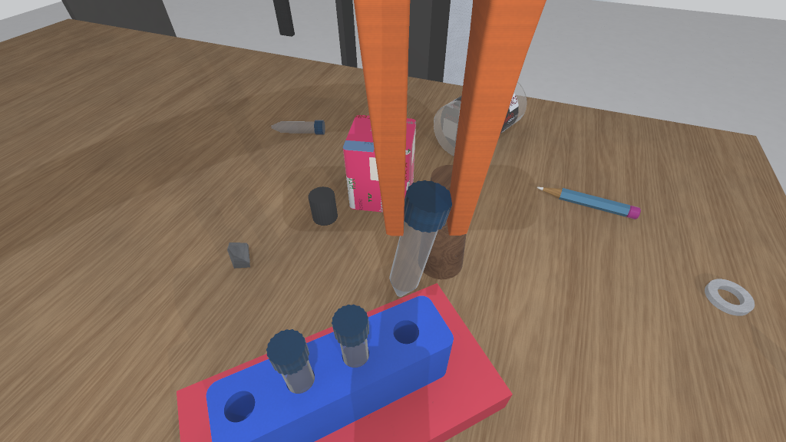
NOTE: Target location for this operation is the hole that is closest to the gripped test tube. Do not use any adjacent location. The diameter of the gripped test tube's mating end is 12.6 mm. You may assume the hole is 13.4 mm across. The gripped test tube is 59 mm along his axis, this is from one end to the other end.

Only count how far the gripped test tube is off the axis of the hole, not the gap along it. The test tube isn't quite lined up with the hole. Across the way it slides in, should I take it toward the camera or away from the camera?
away
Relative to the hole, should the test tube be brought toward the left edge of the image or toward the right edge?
It should be brought toward the right edge.
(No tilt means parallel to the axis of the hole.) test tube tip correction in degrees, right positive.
9
